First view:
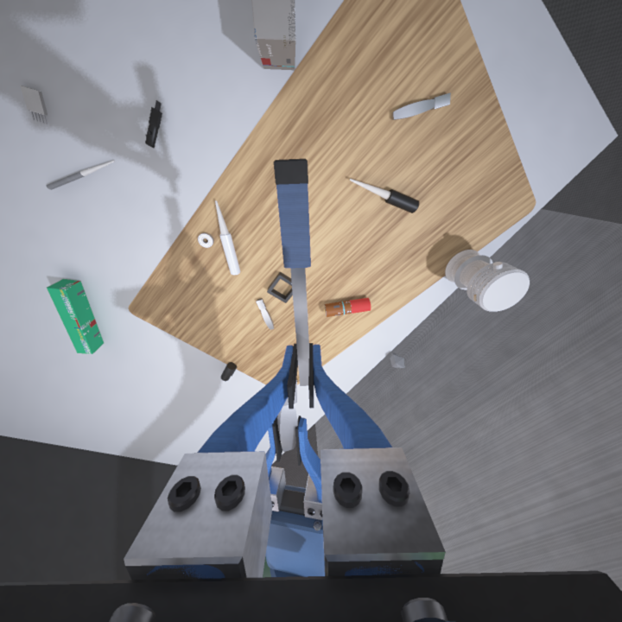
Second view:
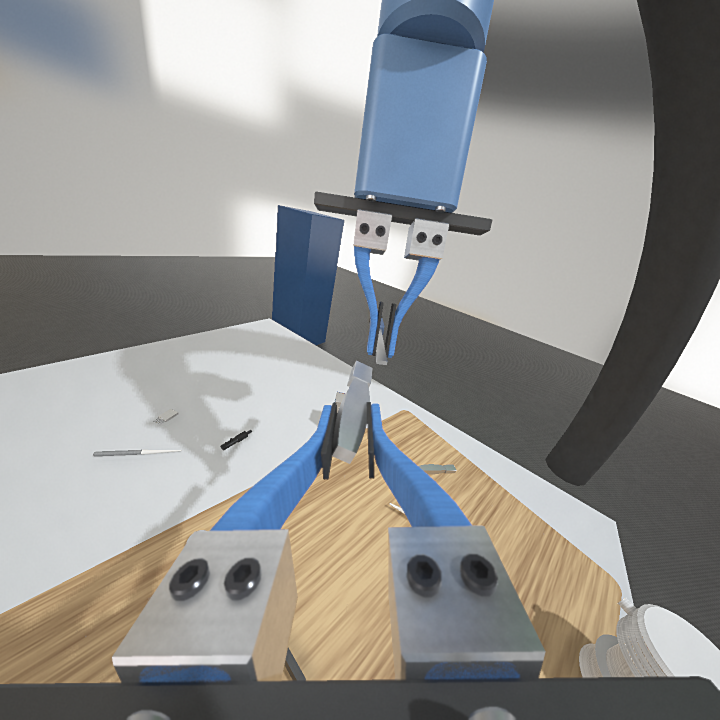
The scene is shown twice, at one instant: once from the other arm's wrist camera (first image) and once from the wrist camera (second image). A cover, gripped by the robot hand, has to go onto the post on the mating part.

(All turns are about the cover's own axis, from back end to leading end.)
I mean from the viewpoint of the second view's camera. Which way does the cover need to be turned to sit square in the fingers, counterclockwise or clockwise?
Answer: counterclockwise
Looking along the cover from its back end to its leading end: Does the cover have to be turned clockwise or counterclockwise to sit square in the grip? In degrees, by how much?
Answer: counterclockwise, 27 deg
